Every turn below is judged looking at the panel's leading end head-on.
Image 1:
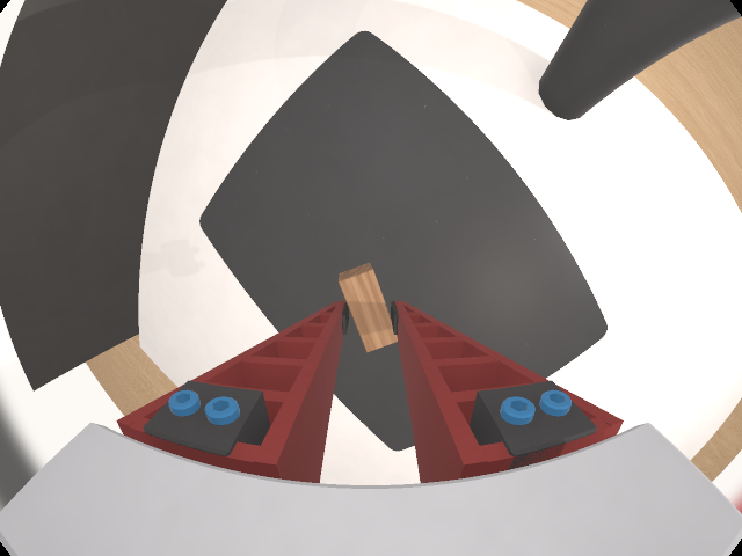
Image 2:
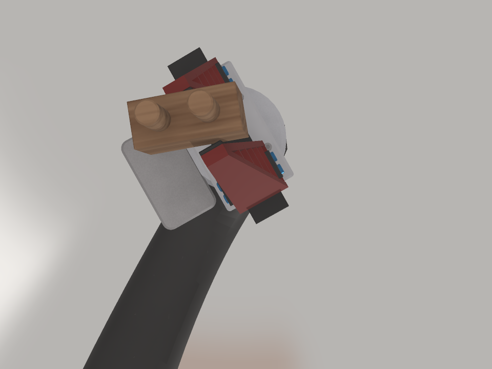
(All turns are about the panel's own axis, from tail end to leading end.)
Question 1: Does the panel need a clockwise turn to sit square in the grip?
no

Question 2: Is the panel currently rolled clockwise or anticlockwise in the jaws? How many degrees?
clockwise, 19.7 degrees
